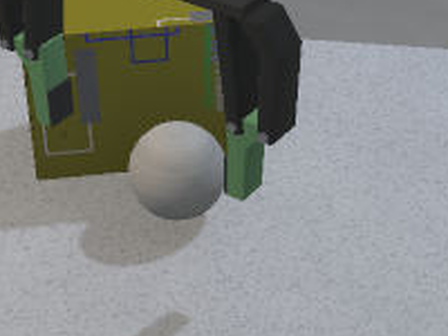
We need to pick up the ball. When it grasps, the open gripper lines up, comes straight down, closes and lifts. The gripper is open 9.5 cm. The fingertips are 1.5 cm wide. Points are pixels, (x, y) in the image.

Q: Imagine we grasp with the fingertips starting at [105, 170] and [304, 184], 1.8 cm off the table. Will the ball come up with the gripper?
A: Yes
